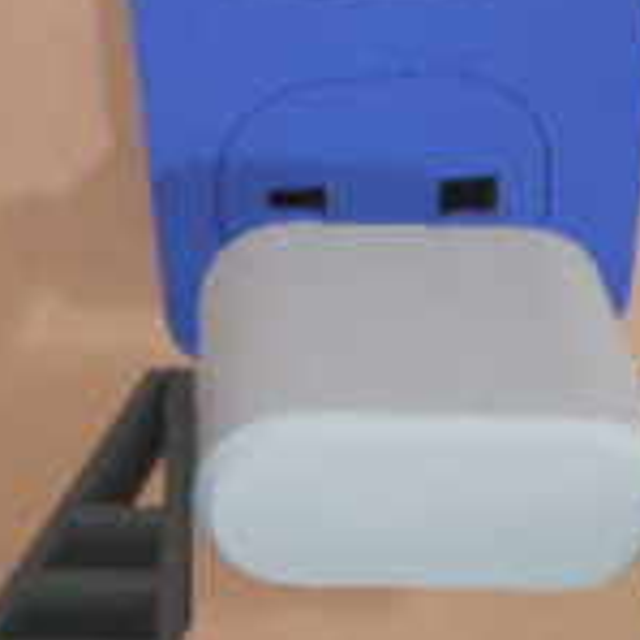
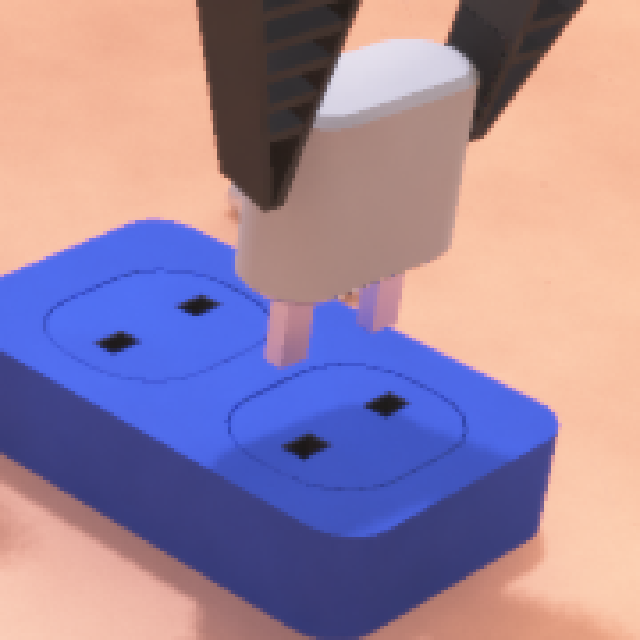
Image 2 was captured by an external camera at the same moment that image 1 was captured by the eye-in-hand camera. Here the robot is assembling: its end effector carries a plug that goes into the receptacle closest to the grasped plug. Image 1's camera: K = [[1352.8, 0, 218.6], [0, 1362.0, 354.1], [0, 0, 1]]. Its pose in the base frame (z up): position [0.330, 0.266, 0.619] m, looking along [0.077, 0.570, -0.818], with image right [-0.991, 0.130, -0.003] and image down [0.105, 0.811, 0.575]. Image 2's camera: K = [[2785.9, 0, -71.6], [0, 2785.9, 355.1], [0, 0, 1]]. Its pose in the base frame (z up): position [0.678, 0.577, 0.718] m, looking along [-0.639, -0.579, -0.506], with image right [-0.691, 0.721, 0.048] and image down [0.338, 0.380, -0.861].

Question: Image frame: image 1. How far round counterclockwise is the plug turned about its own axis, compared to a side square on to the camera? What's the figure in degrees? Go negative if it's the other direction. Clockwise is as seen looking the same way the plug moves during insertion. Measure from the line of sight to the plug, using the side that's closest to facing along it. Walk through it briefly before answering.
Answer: Across its leading end, its midline runs from (265, 221) to (504, 226)
Square to the camera, that would run from (267, 246) to (505, 201)
So it's rolled about 14° clockwise
Answer: -14
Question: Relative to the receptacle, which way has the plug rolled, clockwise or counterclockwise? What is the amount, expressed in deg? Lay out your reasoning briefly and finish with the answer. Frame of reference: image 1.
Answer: Across its leading end, its midline runs from (265, 221) to (504, 226)
Matched to the receptacle, that would run from (265, 230) to (505, 216)
So it's rolled about 5° clockwise
Answer: clockwise, 5°
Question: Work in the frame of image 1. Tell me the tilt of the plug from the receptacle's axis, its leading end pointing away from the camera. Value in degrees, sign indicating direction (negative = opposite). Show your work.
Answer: Leading end at (385, 223)
50 mm back along its center line: (436, 510)
If it were straight, that would be at (440, 507)
The difference has a component of 2.3 px away from the camera
At about 8.51 px/mm, that's 2.3 / 8.51 = 0.3 mm
Its tail end leans asin(0.3 / 50) = 0° that way
Answer: 0
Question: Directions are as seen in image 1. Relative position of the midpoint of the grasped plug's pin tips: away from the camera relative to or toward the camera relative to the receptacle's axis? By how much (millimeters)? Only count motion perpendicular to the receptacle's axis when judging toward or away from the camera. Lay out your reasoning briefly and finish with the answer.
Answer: Image 1: leading end at (385, 223), receptacle at (382, 201)
Image 2: leading end at (331, 343), receptacle at (347, 424)
Let g be the gap along the axis, d the offset away from image 1's camera, and s the offset to the right in image 1
s ≈ -0.2 mm
In image 1 it looks 2.7 mm out along the axis: 0.49 g + 0.87 d = 2.7
In image 2 it looks 13.6 mm out along the axis: 0.86 g - 0.22 d + 0.46 s = 13.6
Solving: g = 14.6 mm, d = -5.1 mm
Answer: toward, 5.1 mm
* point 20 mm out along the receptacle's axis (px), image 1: (398, 284)
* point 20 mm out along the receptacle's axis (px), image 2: (361, 325)
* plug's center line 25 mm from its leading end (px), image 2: (349, 215)
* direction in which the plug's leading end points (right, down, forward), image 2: [-0.05, 0.86, 0.52]
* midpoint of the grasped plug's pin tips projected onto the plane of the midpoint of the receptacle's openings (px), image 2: (321, 414)
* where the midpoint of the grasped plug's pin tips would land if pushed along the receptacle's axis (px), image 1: (373, 166)
